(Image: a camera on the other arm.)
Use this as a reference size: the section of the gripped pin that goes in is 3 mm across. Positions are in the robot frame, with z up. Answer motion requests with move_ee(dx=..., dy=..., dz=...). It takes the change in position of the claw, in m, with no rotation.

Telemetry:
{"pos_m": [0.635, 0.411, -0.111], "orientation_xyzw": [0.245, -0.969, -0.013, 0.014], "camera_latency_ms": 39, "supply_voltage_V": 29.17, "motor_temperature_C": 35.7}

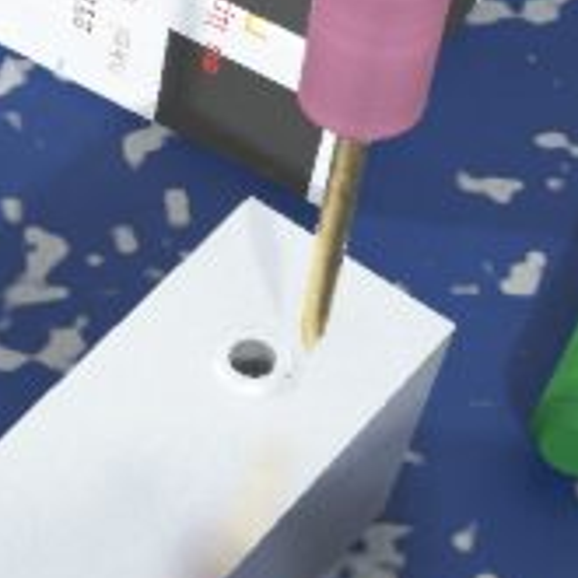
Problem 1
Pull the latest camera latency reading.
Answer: 39 ms
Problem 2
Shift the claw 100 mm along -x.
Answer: move_ee(dx=-0.100, dy=0.000, dz=0.000)
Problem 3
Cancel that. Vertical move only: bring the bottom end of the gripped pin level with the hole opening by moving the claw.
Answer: move_ee(dx=0.000, dy=0.000, dz=-0.006)
